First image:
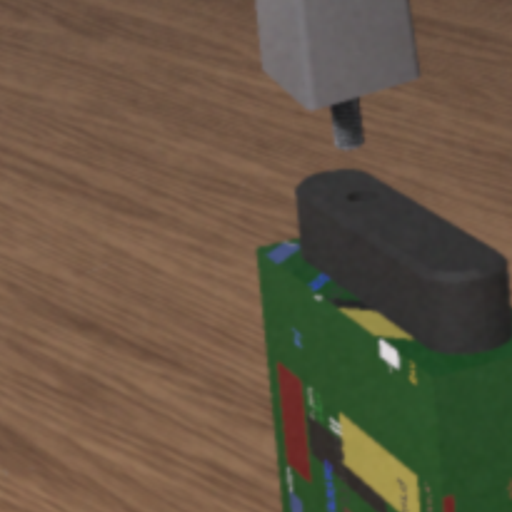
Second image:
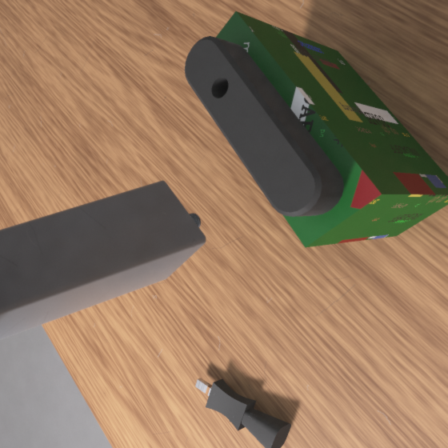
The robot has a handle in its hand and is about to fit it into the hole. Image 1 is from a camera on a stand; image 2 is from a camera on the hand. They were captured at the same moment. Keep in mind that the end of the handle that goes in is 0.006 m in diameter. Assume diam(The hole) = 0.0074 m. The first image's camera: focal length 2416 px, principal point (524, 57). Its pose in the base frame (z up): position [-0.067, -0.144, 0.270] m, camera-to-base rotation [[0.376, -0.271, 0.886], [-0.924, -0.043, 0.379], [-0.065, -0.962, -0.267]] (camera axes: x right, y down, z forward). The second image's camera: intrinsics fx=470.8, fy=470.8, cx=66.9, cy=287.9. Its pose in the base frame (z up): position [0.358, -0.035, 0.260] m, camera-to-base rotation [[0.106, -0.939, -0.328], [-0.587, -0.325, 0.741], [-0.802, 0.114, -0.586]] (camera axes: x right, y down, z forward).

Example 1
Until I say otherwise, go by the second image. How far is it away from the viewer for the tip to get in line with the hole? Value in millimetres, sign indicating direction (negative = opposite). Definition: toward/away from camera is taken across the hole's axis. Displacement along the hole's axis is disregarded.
19.9

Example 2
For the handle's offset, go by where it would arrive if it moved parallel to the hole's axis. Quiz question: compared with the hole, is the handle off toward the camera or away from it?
Toward it

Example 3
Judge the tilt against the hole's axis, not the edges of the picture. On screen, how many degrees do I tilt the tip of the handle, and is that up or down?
9.9°, down

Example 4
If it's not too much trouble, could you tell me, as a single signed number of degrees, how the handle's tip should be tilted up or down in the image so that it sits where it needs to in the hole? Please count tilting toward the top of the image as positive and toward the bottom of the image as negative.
-9.9°

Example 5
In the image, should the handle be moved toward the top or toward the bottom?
Top

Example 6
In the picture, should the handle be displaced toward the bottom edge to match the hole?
No
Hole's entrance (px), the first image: (362, 196)
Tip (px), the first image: (349, 143)
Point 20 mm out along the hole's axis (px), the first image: (355, 108)
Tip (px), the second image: (193, 221)
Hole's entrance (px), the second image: (219, 87)
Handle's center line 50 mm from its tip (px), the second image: (81, 259)
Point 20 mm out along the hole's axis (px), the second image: (184, 80)
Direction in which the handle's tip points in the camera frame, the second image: [0.78, -0.29, 0.56]
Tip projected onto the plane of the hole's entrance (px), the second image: (242, 219)
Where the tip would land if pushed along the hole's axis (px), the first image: (361, 276)

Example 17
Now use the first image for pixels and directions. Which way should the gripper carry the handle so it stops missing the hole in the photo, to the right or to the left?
It should carry it to the right.

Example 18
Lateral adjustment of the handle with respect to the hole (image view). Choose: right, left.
Right
